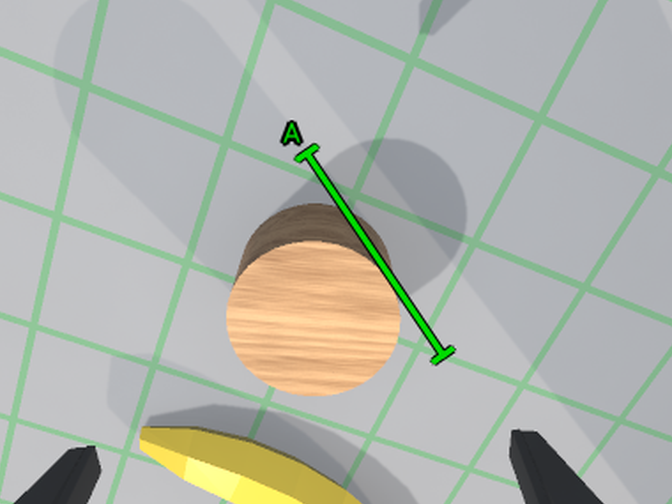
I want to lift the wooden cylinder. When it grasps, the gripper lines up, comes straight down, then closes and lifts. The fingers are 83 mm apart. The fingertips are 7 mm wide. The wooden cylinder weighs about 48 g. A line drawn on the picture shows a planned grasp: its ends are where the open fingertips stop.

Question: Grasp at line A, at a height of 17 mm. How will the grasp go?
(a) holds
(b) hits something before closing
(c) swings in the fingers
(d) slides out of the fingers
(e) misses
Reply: d
